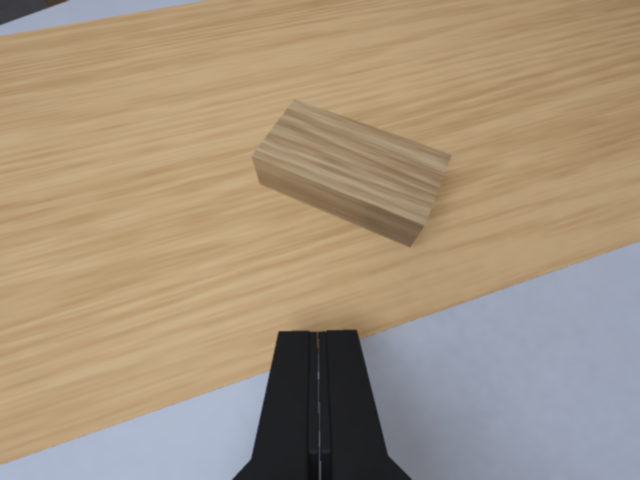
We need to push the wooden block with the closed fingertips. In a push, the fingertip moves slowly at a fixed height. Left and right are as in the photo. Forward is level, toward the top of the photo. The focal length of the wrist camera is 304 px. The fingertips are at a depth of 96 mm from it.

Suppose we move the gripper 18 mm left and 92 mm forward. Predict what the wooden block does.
It slides, and turns clockwise by about 35° (seen from above).
